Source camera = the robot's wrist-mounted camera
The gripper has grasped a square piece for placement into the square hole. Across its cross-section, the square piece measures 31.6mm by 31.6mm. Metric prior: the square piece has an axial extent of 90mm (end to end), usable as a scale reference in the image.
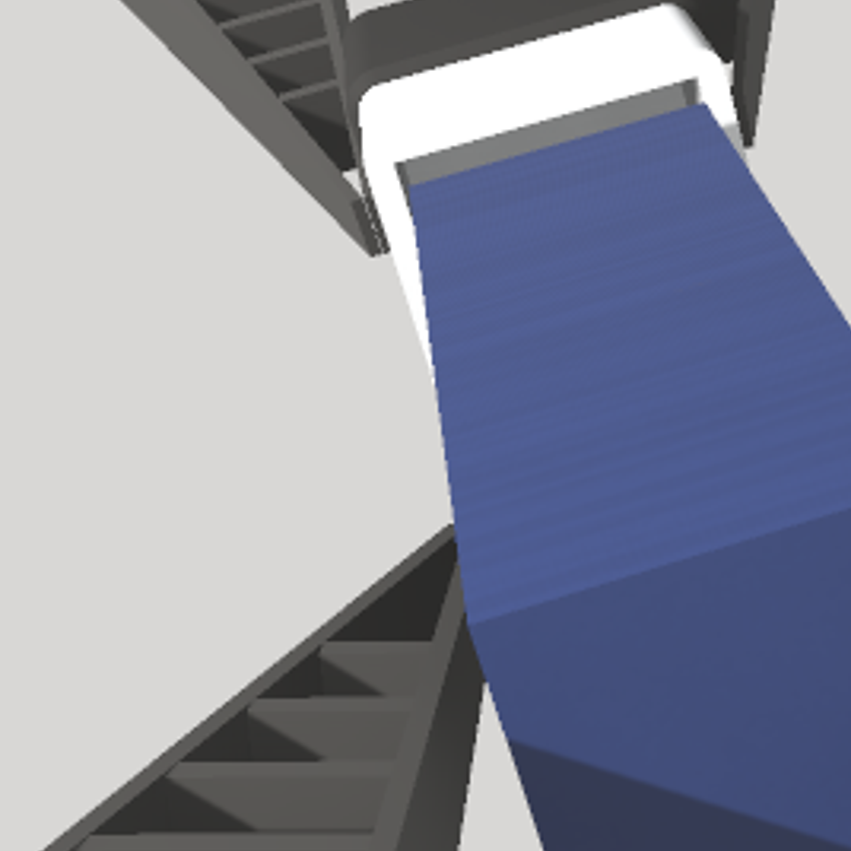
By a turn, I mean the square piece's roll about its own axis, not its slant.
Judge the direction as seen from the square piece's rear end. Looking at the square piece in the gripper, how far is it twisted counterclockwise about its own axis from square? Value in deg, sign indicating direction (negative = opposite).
13
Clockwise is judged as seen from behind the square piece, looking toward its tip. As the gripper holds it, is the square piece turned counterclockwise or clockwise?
counterclockwise
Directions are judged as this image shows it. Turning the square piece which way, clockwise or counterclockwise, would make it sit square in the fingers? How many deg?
13° clockwise
